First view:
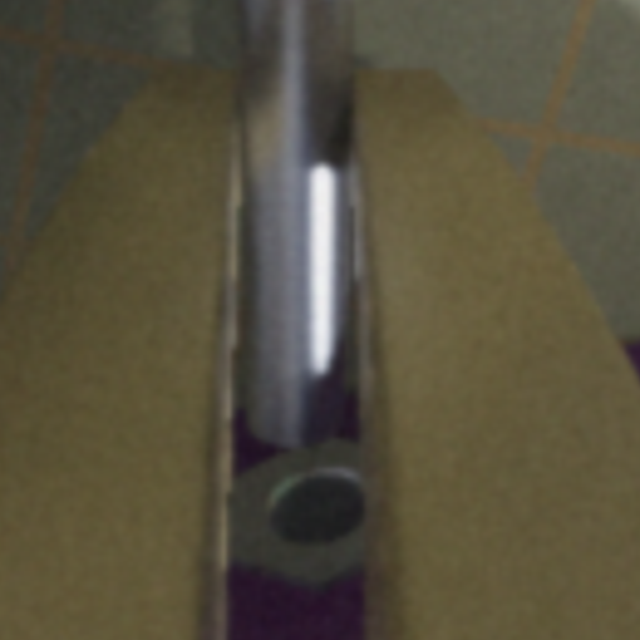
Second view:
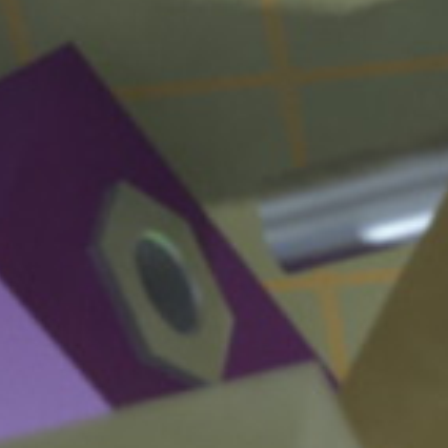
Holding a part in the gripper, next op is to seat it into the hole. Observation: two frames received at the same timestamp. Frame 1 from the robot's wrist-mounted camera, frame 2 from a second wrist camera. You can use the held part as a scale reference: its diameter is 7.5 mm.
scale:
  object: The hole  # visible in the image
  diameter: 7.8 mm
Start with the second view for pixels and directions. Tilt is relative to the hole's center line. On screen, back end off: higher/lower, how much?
Lower, 11°
